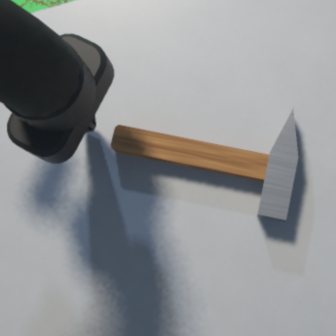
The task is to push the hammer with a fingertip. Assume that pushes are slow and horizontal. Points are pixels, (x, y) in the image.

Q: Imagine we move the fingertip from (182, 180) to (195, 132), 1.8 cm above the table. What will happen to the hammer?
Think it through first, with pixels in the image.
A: In the image, it goes mostly up.
The center of mass is at (272, 172).
The push's line passes left of the center of mass.
Pushing up, left of the center of mass, turns it clockwise.
Answer: It slides, and turns clockwise by about 20° (seen from above).
